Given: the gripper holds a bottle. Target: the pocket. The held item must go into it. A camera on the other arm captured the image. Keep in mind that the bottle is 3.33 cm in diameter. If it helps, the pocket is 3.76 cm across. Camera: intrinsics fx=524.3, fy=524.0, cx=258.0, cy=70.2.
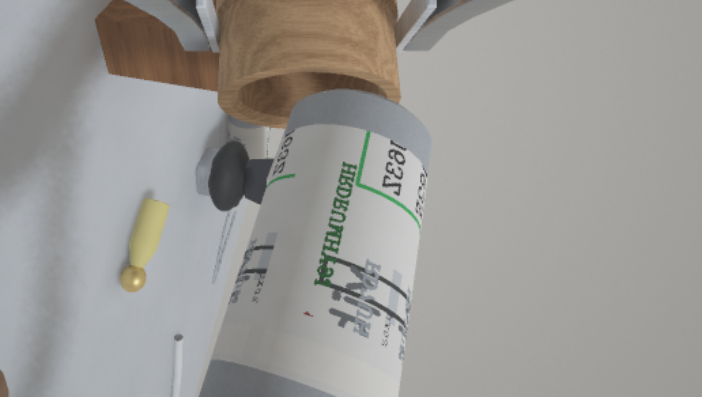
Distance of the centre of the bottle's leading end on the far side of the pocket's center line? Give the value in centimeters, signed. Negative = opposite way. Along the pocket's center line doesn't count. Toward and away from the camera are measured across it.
-1.06
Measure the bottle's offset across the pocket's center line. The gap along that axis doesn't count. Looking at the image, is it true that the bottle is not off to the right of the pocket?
No
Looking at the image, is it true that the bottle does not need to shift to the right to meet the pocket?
Yes
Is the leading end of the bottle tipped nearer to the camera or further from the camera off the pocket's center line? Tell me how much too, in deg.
15° further
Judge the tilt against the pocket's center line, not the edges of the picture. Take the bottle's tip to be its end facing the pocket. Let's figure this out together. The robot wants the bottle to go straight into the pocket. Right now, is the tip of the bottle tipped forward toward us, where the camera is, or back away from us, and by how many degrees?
Back away from us, 15 degrees.
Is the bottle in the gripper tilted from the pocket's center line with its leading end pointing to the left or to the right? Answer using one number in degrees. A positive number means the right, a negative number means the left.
15
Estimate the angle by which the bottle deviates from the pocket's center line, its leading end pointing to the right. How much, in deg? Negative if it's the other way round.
15
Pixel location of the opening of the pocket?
(307, 103)
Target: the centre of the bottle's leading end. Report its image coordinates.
(359, 126)
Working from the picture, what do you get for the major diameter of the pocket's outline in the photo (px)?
141
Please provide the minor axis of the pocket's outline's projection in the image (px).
49
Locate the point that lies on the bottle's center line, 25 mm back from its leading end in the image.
(337, 224)
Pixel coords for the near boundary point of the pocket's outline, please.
(303, 75)
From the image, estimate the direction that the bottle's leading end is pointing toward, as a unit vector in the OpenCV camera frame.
[0.30, -0.77, 0.56]
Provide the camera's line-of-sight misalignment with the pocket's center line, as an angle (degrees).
70
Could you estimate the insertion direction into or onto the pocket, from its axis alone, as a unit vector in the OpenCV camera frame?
[0.01, -0.92, 0.40]
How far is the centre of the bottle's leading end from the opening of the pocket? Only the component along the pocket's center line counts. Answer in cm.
1.03 cm
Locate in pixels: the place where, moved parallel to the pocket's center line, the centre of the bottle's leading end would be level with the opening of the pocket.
(357, 86)
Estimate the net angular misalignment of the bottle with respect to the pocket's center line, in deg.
21
